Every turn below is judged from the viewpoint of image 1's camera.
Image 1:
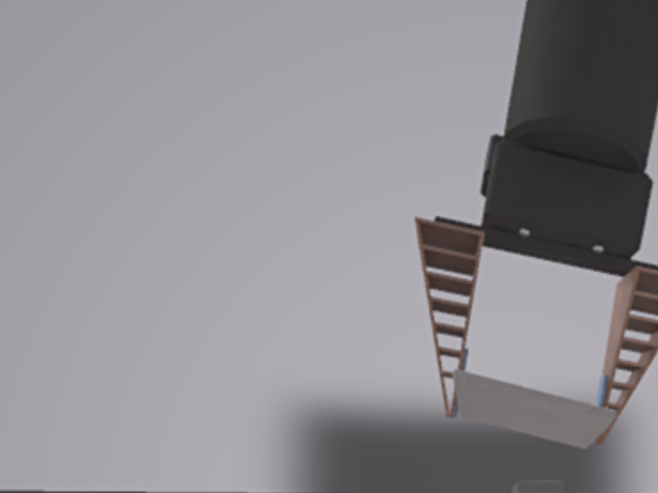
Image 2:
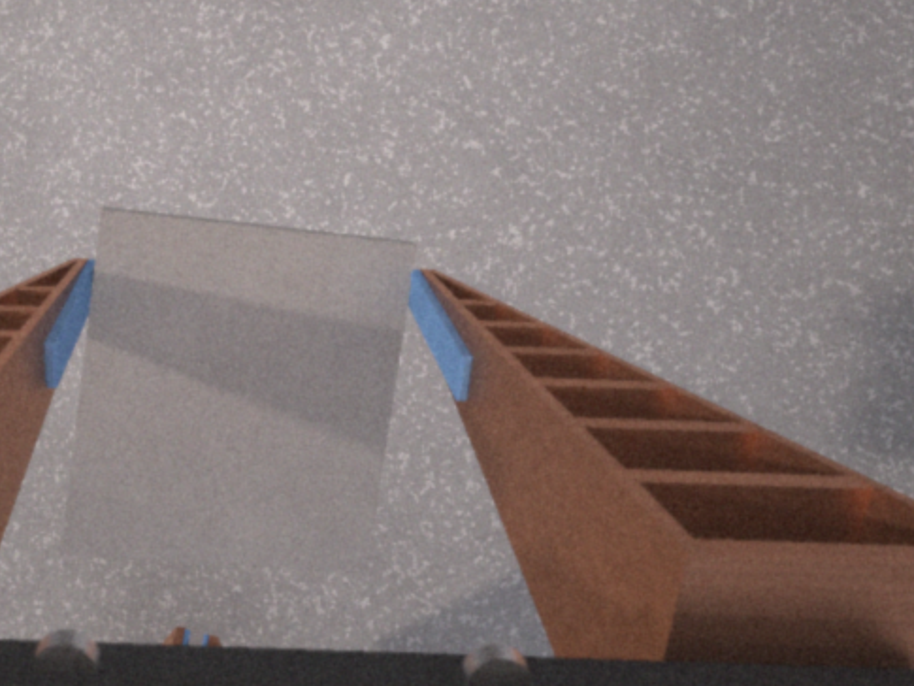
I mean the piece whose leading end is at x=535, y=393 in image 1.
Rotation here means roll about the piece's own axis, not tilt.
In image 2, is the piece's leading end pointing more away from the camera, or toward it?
away
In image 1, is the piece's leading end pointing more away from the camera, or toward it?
toward
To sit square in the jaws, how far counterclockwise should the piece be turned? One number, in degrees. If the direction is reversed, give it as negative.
5
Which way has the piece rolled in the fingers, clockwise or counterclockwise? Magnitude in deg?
5° clockwise
